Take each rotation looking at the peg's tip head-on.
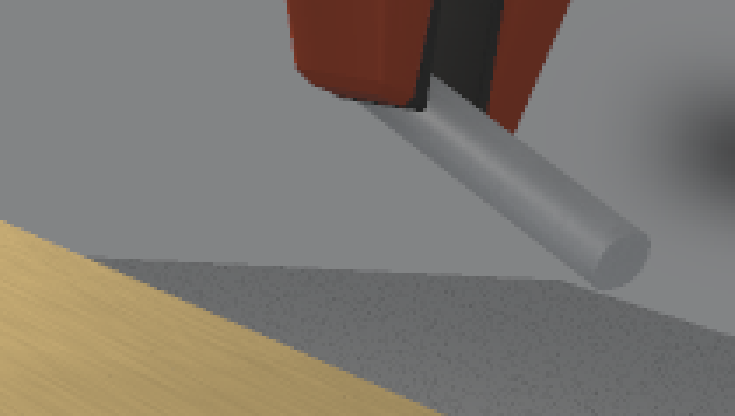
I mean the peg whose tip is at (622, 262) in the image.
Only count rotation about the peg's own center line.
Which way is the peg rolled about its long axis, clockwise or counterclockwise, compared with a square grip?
Counterclockwise

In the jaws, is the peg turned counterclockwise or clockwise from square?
Counterclockwise

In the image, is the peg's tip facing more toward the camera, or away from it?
Toward
